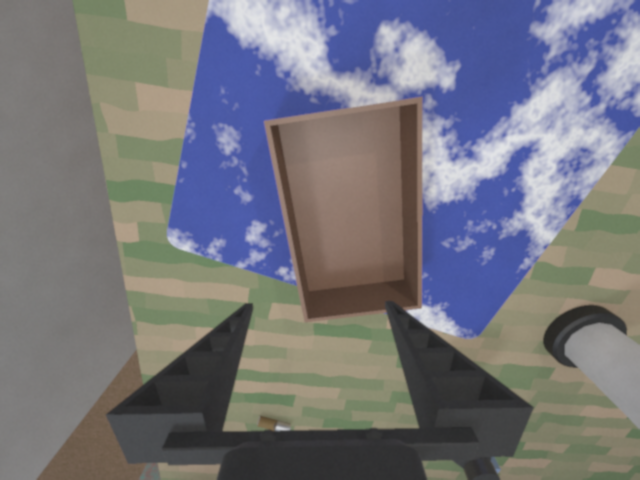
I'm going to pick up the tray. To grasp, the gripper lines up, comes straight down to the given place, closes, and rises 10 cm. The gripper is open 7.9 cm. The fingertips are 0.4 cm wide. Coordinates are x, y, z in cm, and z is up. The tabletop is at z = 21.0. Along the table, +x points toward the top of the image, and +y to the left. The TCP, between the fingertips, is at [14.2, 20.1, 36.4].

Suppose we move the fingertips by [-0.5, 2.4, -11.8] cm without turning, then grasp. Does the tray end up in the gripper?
Yes

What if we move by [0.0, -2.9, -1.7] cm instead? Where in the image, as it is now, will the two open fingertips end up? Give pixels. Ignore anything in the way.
[303, 289] and [423, 287]

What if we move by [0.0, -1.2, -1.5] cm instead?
[276, 291] and [398, 289]
